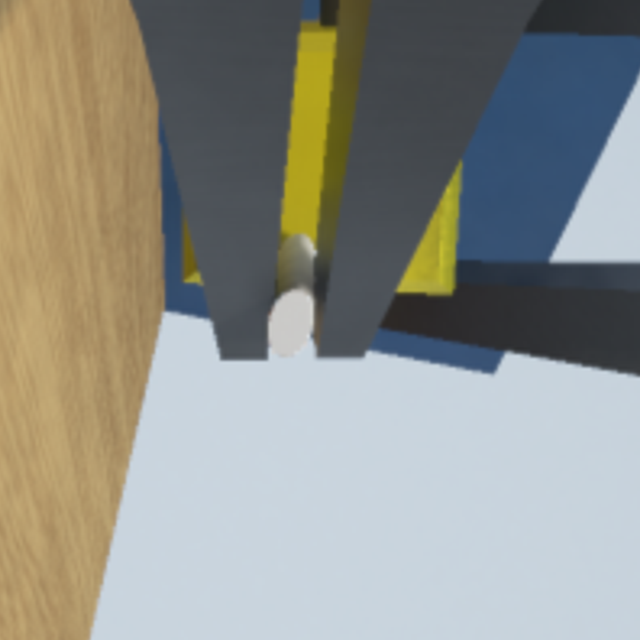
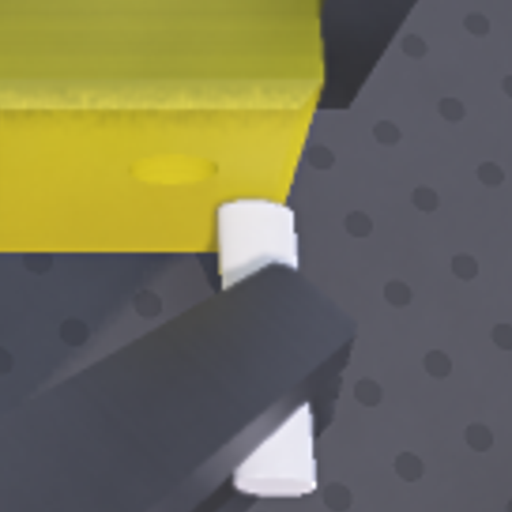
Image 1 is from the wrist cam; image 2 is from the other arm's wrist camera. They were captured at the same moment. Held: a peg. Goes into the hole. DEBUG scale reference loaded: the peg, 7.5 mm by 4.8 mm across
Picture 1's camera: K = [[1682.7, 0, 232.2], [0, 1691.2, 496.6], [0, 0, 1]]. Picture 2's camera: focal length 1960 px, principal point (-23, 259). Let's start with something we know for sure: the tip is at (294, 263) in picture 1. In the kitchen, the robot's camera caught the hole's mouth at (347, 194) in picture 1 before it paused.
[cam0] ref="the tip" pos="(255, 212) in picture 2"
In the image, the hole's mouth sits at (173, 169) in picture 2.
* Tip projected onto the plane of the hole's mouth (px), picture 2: (254, 198)
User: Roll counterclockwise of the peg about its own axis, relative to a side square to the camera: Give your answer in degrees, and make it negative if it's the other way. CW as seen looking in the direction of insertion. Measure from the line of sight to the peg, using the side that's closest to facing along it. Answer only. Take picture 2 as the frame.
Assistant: -21.6
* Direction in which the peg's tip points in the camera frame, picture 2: [0.00, -0.89, 0.47]
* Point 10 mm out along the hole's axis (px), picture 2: (178, 267)
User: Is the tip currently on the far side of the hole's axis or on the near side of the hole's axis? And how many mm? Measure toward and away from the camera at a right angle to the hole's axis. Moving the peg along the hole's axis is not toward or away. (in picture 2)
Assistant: Far side, 7.0 mm
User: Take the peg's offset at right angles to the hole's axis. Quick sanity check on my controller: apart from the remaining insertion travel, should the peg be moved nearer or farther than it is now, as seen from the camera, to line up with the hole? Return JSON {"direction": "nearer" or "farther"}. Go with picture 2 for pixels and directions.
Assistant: {"direction": "nearer"}
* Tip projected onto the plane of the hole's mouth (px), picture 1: (295, 260)
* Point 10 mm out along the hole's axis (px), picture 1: (344, 210)
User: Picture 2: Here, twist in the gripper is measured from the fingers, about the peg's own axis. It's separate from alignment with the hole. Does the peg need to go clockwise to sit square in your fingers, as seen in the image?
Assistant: No
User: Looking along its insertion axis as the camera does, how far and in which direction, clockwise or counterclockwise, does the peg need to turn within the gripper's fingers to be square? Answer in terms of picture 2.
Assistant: It needs to turn 13.8° counterclockwise in the fingers.
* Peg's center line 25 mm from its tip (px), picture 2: (272, 455)
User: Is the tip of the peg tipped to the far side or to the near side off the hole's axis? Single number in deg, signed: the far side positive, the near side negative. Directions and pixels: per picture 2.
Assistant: 2.9
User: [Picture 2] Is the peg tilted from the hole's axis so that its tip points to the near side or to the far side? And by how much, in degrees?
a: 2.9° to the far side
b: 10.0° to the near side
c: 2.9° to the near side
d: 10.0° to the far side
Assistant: a
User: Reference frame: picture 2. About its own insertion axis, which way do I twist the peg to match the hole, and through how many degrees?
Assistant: Counterclockwise, through 12.5 degrees.
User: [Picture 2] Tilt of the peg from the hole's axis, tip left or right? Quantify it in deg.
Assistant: Left, 0.3°
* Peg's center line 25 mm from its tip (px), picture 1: (290, 316)
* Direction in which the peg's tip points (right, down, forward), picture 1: [0.05, -0.35, 0.93]
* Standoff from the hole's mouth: 1.5 mm
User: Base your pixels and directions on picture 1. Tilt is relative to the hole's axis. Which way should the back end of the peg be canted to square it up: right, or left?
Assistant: It should be canted left.
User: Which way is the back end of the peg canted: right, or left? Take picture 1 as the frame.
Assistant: It's canted right.
